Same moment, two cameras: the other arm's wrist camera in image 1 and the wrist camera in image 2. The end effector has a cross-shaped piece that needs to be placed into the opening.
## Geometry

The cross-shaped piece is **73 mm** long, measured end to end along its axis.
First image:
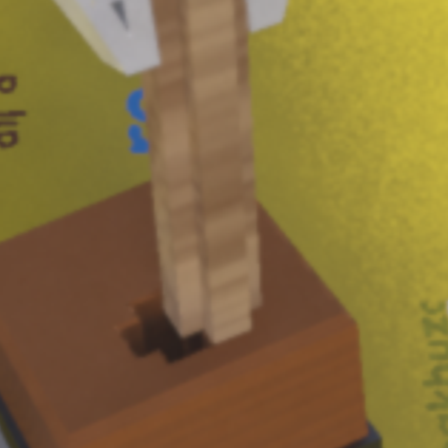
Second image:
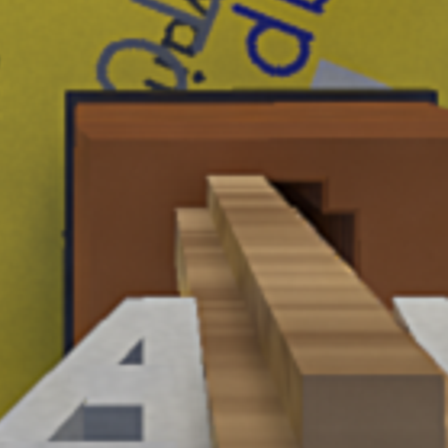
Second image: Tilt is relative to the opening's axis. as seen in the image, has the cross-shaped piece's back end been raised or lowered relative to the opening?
it's been raised.

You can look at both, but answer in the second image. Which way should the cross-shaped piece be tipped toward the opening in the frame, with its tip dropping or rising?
rising

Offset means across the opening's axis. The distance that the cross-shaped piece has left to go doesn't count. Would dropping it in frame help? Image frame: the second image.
Yes

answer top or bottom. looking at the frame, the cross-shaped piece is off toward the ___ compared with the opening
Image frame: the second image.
top

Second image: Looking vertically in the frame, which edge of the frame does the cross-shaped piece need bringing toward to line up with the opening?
The bottom edge

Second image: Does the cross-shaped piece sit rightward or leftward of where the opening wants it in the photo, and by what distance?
Leftward, 6.0 mm

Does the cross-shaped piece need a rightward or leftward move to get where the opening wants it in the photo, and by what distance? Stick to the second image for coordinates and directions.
Rightward, 6.0 mm

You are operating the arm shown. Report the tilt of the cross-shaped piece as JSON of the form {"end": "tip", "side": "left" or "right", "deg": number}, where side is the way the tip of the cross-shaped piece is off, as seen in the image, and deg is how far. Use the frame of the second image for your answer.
{"end": "tip", "side": "right", "deg": 3}

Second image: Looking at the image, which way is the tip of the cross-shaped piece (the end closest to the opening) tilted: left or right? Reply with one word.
right

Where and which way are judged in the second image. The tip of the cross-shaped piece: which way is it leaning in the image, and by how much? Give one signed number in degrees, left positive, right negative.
-3°
